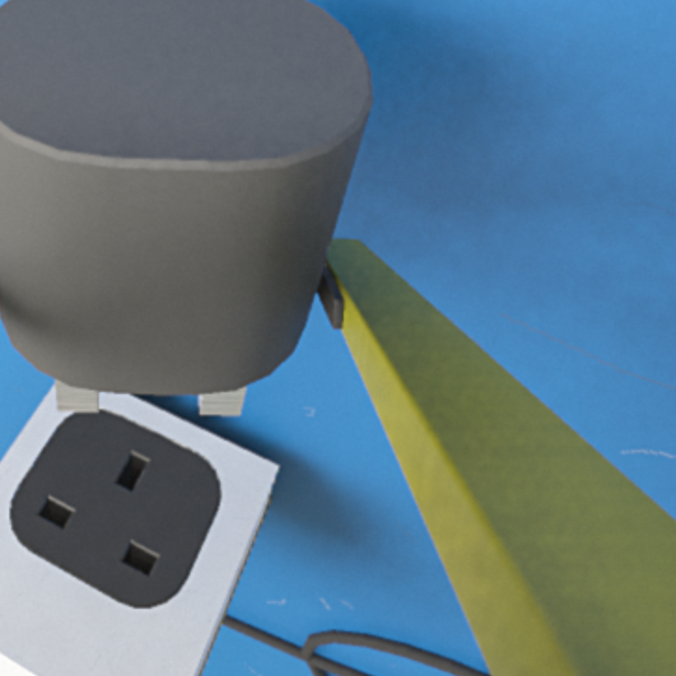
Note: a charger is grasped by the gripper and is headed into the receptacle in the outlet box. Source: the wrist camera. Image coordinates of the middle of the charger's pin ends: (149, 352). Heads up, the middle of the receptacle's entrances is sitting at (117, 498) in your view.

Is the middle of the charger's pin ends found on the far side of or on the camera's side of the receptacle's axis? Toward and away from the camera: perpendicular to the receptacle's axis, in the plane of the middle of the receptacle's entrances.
camera's side
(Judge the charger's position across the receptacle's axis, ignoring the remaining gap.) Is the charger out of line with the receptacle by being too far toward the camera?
Yes
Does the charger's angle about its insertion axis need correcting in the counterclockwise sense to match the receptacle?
No.
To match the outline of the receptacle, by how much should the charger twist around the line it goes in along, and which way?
Clockwise, 26.7°.
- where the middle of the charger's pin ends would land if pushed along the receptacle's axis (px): (137, 528)
